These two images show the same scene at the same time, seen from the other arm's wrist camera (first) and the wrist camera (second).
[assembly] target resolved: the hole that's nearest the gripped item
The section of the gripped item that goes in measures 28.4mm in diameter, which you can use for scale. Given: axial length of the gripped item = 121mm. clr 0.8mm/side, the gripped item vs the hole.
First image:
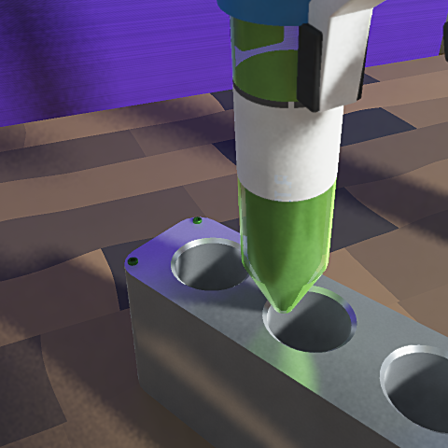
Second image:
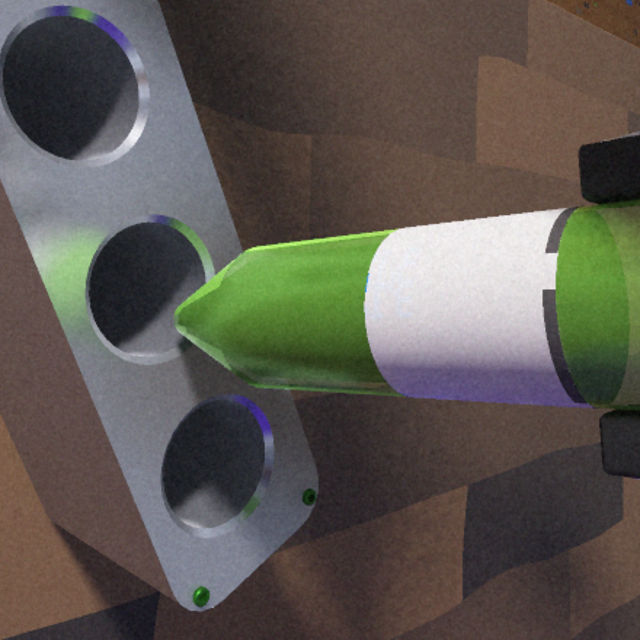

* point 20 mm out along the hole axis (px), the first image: (314, 272)
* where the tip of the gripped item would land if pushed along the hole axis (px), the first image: (283, 310)
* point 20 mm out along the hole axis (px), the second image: (208, 293)
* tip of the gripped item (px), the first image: (283, 305)
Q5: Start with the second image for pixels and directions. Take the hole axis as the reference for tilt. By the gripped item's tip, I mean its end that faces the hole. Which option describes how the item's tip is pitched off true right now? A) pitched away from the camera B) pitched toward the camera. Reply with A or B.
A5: B
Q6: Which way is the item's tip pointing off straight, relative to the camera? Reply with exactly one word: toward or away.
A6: toward
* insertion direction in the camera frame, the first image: [-0.01, 0.84, 0.53]
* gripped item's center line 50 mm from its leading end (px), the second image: (366, 313)
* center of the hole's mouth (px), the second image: (155, 289)
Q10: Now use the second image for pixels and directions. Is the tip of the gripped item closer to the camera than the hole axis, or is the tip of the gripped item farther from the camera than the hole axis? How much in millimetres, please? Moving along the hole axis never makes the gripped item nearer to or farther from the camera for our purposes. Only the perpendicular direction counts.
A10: farther, 8 mm
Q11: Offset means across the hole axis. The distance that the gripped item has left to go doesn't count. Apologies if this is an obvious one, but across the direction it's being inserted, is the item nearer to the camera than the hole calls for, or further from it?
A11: further
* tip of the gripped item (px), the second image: (186, 318)
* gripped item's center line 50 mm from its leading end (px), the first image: (285, 197)
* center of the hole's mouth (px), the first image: (309, 316)
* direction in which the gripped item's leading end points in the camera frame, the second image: [-0.74, 0.10, 0.66]
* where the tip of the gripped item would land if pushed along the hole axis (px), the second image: (180, 318)
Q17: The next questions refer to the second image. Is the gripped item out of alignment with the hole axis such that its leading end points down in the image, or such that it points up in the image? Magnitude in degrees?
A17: down, 5 degrees
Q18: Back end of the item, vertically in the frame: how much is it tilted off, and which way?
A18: 5°, up
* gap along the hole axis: 2 mm
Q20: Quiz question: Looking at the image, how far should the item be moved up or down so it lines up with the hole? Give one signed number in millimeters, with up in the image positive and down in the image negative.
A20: +6 mm
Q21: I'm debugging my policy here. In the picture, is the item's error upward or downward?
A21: Downward
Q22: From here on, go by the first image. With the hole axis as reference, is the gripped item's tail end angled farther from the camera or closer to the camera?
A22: closer
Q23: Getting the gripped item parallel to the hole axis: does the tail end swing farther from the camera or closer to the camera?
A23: farther
